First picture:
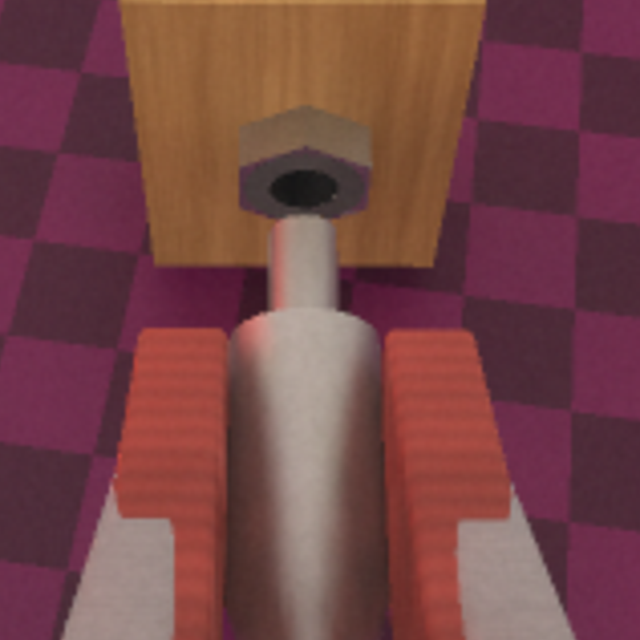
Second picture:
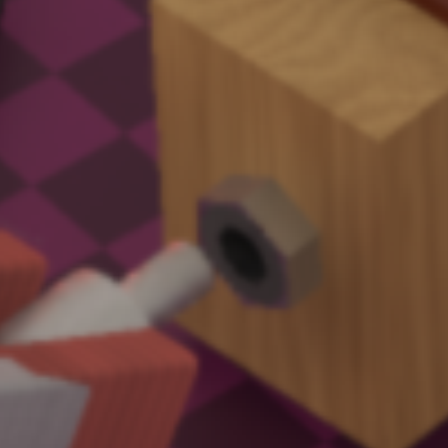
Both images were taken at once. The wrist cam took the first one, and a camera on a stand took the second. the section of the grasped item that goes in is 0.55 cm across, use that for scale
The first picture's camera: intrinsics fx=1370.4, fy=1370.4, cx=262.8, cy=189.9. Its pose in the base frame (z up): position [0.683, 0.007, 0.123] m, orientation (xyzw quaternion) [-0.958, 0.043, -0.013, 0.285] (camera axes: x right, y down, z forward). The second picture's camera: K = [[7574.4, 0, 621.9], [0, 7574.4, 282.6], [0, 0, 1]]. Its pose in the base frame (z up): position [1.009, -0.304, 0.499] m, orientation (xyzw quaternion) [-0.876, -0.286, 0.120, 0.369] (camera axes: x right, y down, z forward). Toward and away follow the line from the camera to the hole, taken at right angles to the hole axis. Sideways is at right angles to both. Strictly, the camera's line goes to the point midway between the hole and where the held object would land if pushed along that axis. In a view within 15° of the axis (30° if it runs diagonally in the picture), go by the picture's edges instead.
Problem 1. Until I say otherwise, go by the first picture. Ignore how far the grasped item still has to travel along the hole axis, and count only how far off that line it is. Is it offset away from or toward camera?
Toward
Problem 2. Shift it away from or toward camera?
Away
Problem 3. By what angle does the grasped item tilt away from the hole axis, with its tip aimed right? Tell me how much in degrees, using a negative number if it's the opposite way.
0
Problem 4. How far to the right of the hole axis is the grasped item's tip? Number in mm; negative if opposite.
0
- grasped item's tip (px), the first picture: [303, 224]
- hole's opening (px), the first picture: [304, 189]
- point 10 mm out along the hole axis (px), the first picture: [305, 289]
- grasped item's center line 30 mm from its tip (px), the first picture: [306, 583]
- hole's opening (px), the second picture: [242, 254]
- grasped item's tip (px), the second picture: [198, 262]
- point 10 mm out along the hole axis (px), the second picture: [165, 312]
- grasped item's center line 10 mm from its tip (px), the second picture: [120, 320]
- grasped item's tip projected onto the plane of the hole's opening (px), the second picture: [240, 231]
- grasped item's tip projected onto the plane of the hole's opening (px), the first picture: [302, 171]
